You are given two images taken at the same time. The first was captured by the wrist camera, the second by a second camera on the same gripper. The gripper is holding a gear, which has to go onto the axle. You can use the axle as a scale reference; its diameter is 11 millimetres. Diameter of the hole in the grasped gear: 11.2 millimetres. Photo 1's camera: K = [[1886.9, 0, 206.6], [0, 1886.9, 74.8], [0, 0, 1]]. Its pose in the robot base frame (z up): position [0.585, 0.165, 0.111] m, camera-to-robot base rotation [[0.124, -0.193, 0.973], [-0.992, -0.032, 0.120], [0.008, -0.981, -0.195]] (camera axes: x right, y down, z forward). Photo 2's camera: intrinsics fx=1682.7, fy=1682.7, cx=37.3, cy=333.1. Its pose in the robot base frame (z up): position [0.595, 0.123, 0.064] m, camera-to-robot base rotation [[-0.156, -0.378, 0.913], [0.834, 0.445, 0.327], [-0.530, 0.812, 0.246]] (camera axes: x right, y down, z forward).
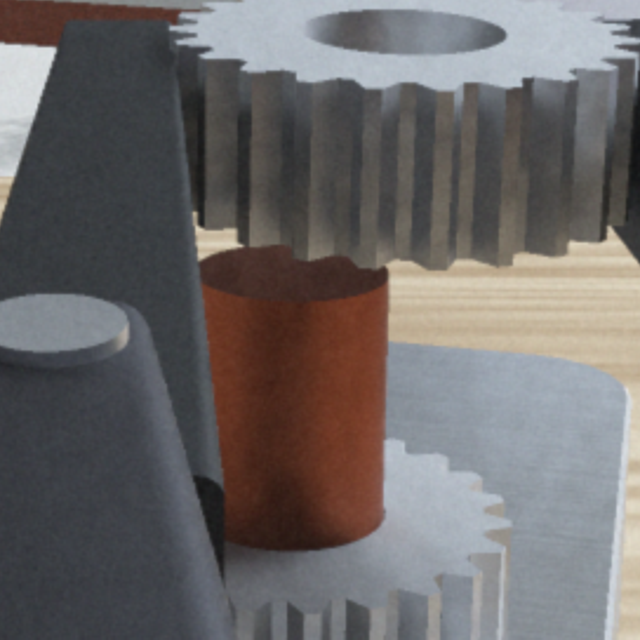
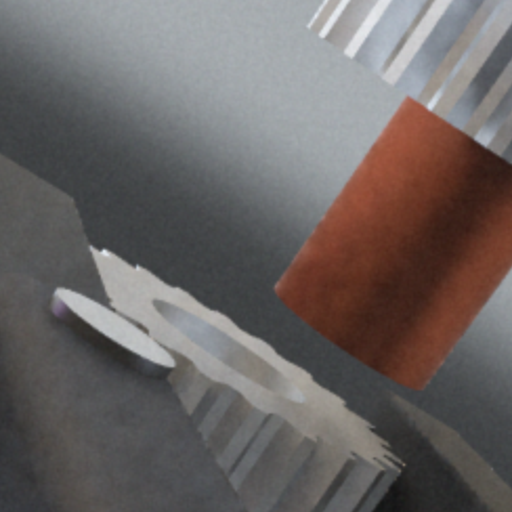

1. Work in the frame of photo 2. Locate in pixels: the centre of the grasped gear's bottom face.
[228, 350]
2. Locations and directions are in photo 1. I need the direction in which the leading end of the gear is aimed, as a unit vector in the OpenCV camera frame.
[-0.01, 0.97, 0.25]
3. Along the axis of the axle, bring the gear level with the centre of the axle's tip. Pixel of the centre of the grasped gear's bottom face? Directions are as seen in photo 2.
[270, 289]
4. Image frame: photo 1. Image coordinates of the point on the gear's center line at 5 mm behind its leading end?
[400, 105]
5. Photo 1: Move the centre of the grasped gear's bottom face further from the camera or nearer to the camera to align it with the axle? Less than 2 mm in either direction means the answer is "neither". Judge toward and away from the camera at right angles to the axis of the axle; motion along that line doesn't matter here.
neither
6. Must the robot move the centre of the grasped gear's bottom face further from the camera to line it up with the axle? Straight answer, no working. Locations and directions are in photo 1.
No
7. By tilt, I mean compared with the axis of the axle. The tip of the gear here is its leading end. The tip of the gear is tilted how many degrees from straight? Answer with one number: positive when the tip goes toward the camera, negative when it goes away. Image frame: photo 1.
-3°
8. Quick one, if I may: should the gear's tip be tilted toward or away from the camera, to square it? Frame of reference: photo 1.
Toward
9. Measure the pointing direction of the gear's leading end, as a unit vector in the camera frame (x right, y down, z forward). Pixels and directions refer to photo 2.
[0.53, -0.83, -0.20]
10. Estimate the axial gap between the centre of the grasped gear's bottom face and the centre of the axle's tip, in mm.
4.6 mm
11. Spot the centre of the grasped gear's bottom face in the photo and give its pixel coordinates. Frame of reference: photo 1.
[397, 191]
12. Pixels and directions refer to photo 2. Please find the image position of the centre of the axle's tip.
[348, 337]
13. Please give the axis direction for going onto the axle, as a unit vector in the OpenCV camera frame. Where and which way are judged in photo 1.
[-0.01, 0.98, 0.20]
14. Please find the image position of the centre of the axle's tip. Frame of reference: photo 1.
[291, 271]
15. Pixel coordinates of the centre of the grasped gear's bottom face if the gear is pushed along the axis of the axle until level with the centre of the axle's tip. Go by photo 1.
[395, 270]
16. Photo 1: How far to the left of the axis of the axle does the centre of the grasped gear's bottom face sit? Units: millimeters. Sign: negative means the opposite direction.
-5.8
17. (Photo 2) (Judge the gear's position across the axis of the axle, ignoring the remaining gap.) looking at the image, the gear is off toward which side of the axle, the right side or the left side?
the left side
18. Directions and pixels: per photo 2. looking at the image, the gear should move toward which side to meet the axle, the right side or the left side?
the right side
